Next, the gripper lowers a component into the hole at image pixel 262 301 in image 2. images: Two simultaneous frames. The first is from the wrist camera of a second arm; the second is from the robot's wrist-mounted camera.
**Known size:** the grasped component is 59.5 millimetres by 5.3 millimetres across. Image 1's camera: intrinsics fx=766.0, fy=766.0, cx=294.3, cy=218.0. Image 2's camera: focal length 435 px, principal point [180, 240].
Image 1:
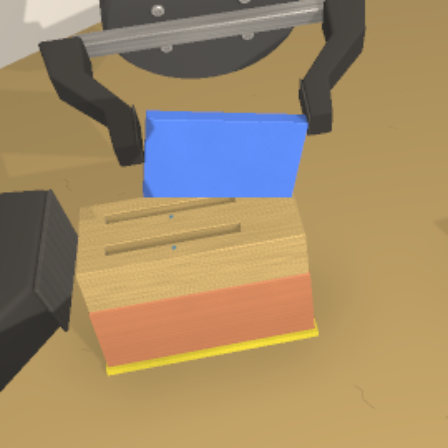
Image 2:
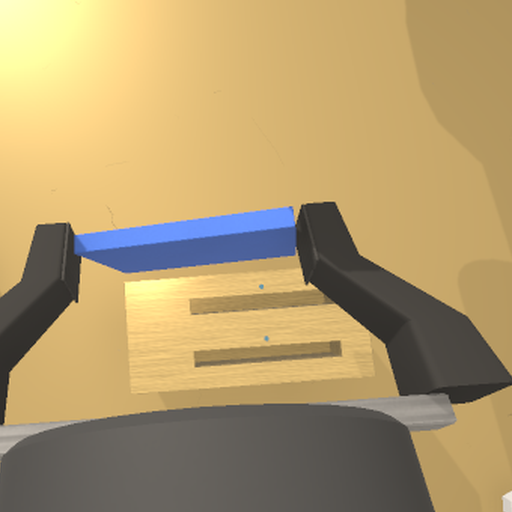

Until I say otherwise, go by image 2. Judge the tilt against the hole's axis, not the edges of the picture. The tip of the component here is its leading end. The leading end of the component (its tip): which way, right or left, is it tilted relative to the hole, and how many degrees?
Right, 13°
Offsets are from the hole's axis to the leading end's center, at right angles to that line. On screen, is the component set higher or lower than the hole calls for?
higher
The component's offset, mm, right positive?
-24.7 mm
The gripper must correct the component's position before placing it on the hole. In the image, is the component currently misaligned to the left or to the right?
To the left
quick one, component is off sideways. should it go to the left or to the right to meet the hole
to the right
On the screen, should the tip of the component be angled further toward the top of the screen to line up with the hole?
Yes
